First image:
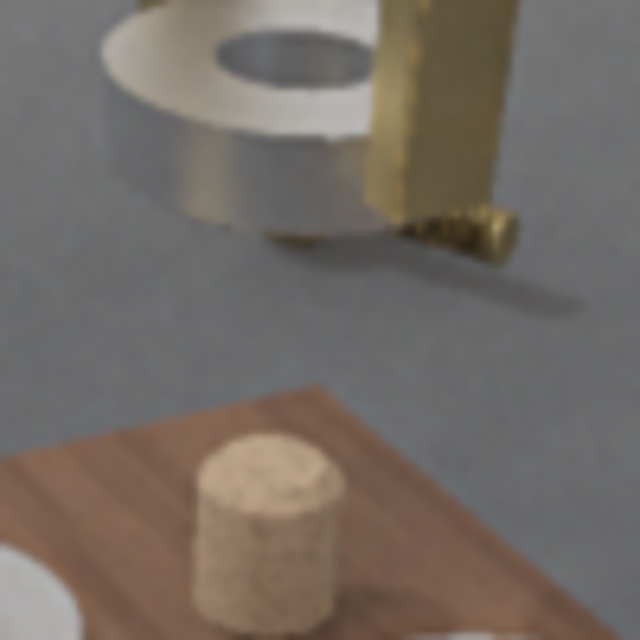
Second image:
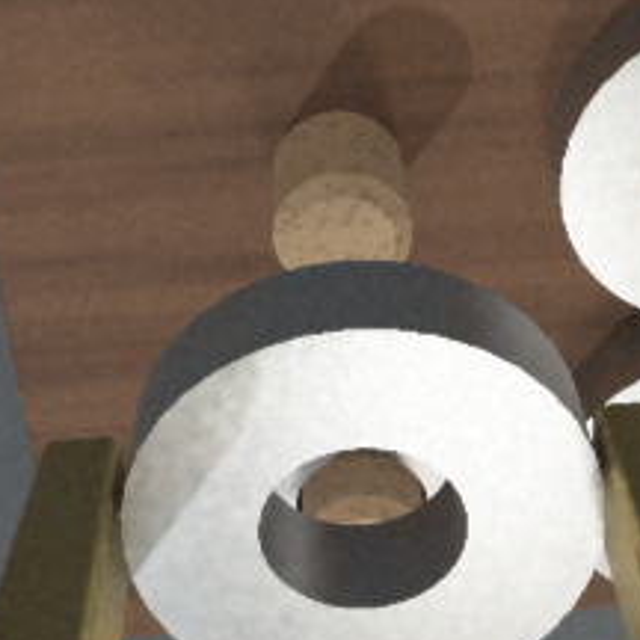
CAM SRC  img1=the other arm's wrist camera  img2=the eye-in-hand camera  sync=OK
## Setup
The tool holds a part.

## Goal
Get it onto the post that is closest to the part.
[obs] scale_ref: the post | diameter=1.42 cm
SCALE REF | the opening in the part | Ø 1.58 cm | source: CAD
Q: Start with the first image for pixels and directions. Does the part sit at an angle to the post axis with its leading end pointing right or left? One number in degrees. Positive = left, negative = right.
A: 0
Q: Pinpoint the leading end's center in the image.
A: (294, 154)
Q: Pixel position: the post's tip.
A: (272, 462)
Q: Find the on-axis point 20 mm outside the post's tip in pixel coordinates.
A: (283, 280)
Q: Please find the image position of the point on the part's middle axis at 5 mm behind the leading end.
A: (297, 105)
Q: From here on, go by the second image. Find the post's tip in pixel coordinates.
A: (343, 243)
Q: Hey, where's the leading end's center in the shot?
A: (357, 449)
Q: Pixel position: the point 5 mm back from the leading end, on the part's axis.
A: (360, 490)
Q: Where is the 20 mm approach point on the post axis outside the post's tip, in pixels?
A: (351, 359)
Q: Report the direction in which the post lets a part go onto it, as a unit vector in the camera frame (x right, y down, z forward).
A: [-0.01, -0.48, 0.88]
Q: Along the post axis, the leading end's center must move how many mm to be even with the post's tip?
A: 33 mm
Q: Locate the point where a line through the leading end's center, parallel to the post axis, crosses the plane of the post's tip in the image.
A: (342, 240)
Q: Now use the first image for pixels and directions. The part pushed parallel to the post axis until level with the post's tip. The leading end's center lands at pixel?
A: (275, 461)
